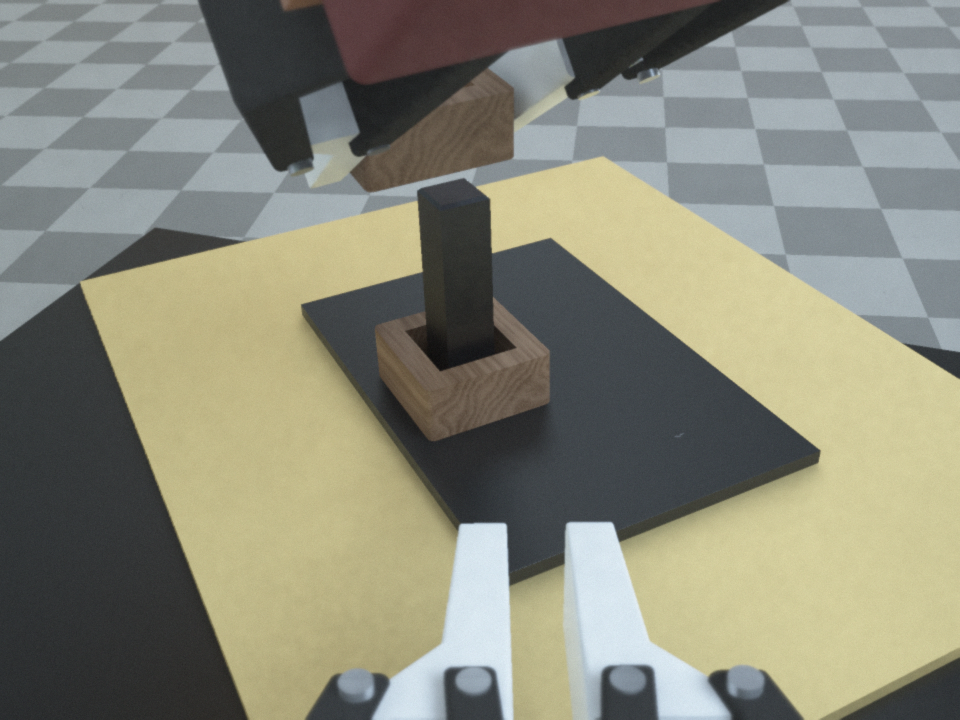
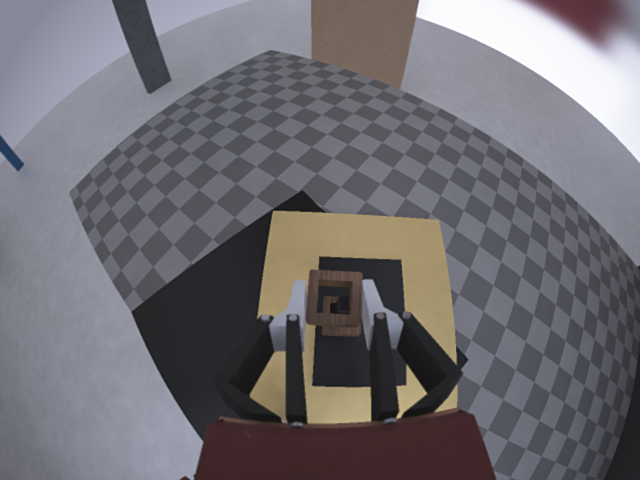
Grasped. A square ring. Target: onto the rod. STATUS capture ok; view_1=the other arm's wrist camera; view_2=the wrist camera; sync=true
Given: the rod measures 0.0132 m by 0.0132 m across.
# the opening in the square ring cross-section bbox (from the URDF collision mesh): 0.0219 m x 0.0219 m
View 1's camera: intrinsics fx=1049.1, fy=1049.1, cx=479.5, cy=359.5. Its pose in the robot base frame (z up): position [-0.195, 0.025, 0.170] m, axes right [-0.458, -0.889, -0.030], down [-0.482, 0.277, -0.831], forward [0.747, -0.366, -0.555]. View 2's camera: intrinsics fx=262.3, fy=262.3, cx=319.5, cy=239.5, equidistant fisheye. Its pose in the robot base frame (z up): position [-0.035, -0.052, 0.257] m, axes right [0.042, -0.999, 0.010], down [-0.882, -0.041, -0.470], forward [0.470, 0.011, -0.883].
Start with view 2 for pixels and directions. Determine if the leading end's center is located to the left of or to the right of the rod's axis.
left
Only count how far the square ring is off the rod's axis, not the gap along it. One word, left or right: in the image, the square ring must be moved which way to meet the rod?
right
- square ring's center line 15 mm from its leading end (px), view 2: x=334, y=297
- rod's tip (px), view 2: x=346, y=303
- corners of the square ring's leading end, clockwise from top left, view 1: x=313, y=131, x=450, y=101, x=517, y=158, x=367, y=194
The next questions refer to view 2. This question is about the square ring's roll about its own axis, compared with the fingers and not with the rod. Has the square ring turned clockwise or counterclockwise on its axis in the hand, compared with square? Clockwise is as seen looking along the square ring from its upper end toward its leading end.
clockwise
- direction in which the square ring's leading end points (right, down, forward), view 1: [0.02, 0.80, 0.60]
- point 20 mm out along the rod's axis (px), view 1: x=449, y=110
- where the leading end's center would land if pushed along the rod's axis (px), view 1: x=416, y=205
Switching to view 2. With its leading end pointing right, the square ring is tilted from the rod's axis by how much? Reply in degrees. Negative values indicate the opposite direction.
1
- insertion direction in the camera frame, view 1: [0.03, 0.83, 0.55]
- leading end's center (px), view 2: x=333, y=301
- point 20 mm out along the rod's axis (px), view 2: x=350, y=296
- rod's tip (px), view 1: x=453, y=191
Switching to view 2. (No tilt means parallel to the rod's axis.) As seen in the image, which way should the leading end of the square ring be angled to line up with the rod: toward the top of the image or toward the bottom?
bottom
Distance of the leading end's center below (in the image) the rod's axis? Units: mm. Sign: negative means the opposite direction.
2.1
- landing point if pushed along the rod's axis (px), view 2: x=332, y=306
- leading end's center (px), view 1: x=412, y=144
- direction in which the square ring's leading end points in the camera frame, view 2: [0.01, 0.42, 0.91]
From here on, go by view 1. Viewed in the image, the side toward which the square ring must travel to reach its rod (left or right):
Right
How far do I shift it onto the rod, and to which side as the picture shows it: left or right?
8.8 mm to the right
